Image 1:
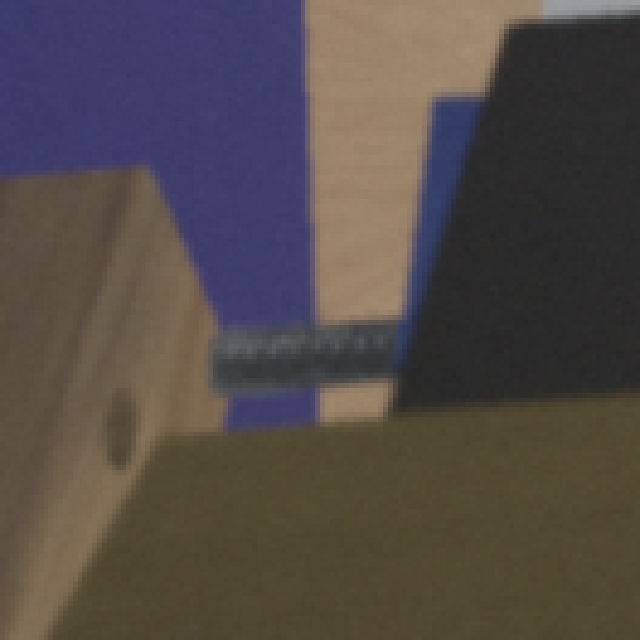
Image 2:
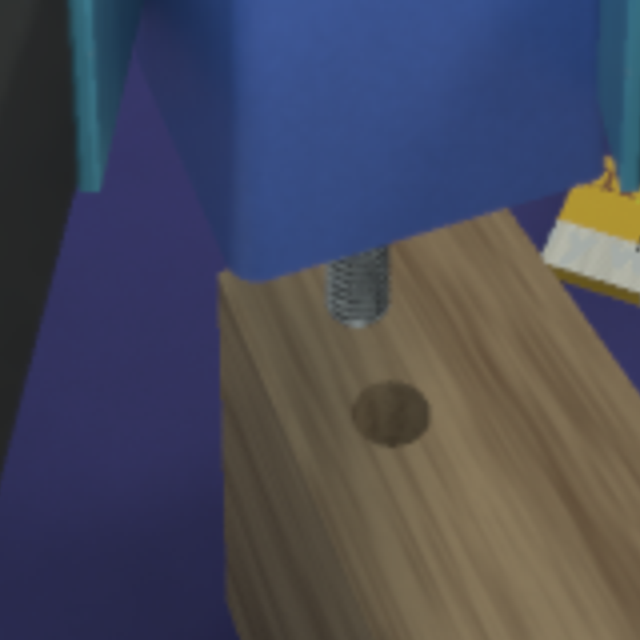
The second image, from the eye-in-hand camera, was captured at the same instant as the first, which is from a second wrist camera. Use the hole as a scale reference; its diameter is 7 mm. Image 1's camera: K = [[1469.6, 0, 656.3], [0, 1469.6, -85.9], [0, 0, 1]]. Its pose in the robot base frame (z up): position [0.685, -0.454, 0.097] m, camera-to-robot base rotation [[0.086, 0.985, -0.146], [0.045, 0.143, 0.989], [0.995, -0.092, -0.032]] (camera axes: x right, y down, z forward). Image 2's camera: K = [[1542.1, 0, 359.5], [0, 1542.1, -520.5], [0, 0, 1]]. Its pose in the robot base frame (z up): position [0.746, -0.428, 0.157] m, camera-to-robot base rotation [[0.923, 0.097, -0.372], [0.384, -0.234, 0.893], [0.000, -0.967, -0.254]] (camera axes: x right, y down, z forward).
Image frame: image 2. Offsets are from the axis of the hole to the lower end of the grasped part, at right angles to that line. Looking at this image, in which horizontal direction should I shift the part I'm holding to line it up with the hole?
To the right.
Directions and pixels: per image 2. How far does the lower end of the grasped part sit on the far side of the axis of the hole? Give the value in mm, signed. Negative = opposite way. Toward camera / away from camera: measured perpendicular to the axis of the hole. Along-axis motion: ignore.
4
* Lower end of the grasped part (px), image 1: (217, 364)
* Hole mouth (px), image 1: (121, 429)
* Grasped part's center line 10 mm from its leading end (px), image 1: (329, 354)
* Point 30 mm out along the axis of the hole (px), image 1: (465, 401)
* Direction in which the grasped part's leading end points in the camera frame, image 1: [-1.00, 0.09, 0.03]
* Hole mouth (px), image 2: (391, 413)
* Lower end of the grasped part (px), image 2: (358, 303)
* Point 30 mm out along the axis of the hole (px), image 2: (393, 121)
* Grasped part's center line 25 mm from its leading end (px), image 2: (358, 61)
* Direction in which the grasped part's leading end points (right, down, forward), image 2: [0.00, 0.97, 0.25]
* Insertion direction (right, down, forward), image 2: [0.00, 0.97, 0.25]
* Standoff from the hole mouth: 8 mm
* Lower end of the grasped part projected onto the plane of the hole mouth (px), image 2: (358, 373)
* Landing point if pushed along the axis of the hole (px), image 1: (133, 371)
